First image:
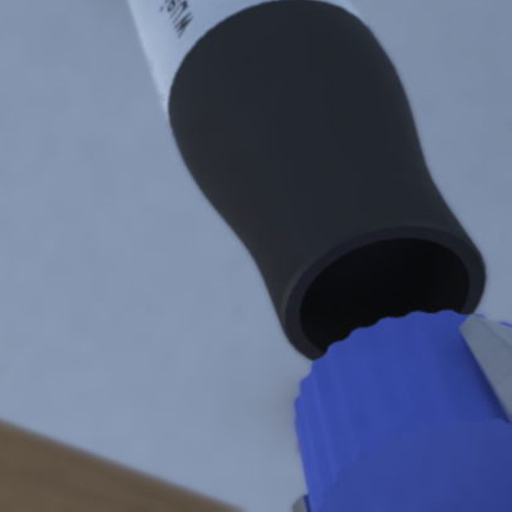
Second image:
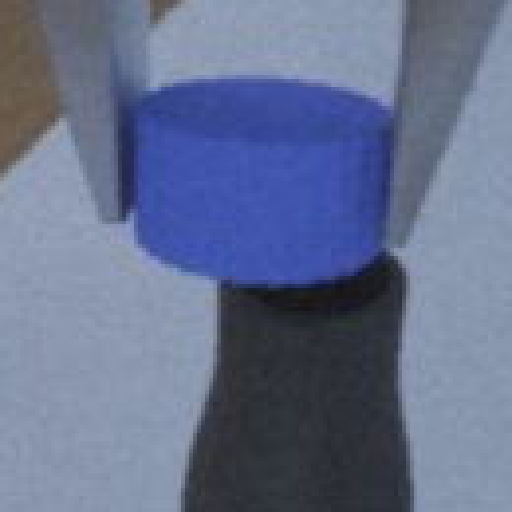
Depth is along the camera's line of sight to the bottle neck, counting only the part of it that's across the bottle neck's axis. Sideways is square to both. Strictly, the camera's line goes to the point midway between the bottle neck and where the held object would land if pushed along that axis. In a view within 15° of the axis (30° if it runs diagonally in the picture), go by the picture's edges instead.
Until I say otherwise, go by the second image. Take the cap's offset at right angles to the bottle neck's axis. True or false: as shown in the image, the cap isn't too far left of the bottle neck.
False

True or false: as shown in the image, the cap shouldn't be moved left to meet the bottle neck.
True

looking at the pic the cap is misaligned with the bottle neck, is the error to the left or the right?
to the left

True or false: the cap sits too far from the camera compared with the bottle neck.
False

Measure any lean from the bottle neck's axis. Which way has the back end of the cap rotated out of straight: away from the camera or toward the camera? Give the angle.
Away from the camera, 9°

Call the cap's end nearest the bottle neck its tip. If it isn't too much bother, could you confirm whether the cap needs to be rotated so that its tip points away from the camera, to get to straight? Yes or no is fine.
Yes

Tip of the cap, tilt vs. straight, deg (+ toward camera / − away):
9°
